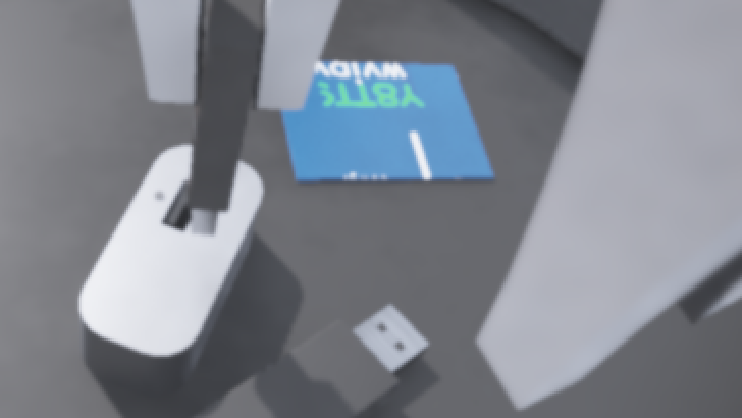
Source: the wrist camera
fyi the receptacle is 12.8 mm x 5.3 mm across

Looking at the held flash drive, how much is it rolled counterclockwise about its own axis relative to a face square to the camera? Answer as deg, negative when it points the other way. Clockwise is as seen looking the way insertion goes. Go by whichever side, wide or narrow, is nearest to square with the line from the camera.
4
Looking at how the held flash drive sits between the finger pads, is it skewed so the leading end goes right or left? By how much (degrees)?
3° left
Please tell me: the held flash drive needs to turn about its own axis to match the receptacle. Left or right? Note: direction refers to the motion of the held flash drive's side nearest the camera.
left
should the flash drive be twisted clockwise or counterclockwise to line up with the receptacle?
clockwise
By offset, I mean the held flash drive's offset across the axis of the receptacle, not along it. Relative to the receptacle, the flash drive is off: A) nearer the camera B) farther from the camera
A
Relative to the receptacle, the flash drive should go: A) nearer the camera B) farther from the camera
B
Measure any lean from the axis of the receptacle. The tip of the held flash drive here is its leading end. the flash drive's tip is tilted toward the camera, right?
no
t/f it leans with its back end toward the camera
true
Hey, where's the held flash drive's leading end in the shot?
x=204, y=208
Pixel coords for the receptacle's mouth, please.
x=184, y=205
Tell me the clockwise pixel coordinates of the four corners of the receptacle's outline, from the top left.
x=184, y=178, x=208, y=187, x=184, y=233, x=159, y=223
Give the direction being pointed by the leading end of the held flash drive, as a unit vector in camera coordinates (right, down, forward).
[-0.11, 0.49, 0.86]
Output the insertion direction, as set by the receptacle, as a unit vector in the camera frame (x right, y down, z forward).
[-0.12, 0.55, 0.83]
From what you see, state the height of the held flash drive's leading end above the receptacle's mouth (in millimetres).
13.0
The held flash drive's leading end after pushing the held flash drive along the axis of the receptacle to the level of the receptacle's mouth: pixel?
x=197, y=249
